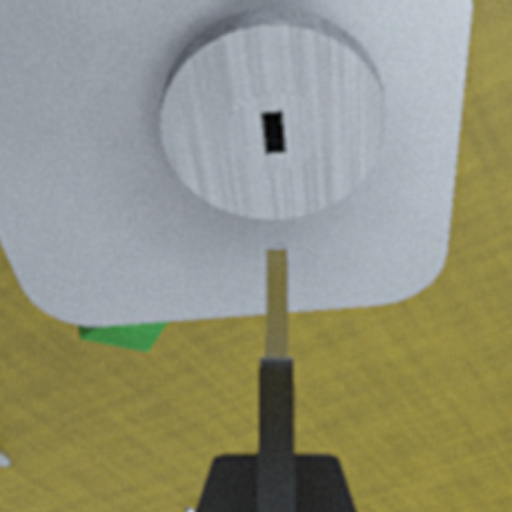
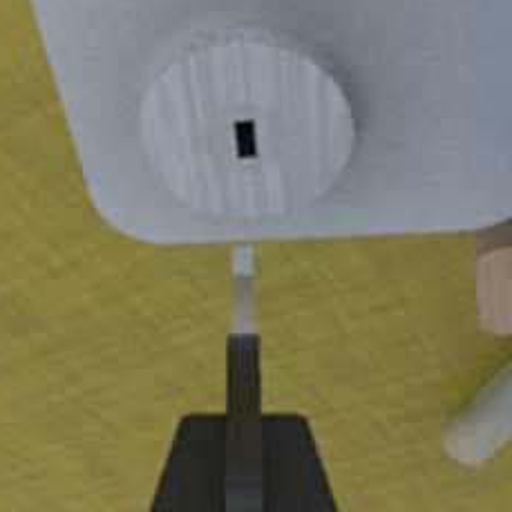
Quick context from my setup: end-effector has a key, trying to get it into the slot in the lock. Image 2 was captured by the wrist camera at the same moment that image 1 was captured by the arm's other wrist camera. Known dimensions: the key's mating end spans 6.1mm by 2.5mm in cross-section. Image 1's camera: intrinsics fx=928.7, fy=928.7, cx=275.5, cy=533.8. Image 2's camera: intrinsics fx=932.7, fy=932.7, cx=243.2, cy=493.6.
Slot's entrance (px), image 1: (273, 132)
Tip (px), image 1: (277, 247)
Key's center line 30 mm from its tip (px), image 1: (276, 467)
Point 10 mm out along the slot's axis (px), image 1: (275, 186)
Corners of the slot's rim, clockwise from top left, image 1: (260, 112), (283, 109), (286, 152), (265, 154)
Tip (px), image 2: (242, 251)
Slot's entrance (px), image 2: (245, 139)
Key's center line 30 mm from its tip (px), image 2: (243, 443)
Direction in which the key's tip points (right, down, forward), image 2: [0.00, -0.84, 0.53]
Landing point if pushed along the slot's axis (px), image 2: (246, 138)
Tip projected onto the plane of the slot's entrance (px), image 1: (273, 133)
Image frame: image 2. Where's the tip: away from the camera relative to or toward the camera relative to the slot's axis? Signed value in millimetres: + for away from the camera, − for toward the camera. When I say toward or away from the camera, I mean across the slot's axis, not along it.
0
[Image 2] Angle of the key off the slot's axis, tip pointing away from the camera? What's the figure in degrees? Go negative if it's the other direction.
4
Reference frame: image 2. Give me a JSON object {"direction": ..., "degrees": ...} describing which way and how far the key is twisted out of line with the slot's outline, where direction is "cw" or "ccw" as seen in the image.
{"direction": "cw", "degrees": 5}
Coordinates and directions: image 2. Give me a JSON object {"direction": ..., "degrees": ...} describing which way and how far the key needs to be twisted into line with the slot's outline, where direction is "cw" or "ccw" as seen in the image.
{"direction": "ccw", "degrees": 5}
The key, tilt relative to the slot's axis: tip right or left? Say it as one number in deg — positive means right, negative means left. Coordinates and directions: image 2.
-1
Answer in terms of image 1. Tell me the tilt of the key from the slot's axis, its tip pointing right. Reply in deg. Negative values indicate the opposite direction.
2
